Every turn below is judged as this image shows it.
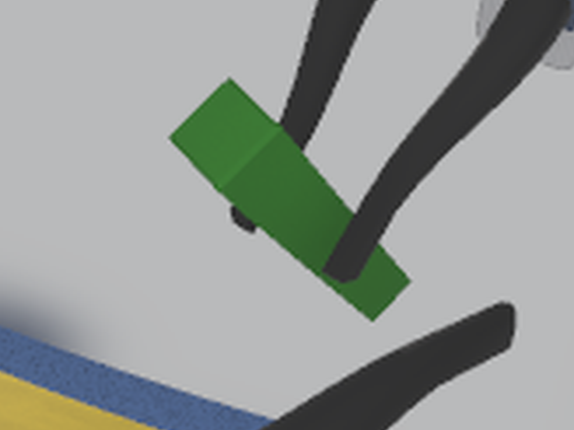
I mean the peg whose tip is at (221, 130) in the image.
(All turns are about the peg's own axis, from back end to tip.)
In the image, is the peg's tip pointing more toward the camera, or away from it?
toward

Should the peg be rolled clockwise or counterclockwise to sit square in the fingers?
counterclockwise
